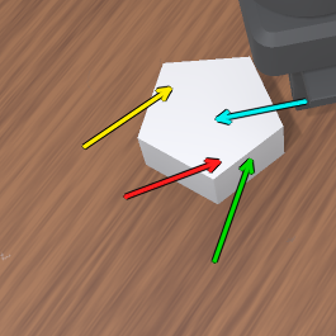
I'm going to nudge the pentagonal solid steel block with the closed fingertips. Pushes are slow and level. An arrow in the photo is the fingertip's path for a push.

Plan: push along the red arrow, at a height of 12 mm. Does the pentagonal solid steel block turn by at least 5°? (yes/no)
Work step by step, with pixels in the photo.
The push goes from [126, 196] to [218, 161].
In the photo, it goes mostly right.
The center of mass is at [211, 125].
The push's line passes below the center of mass.
Pushing right, below the center of mass, turns it counterclockwise.
Answer: yes
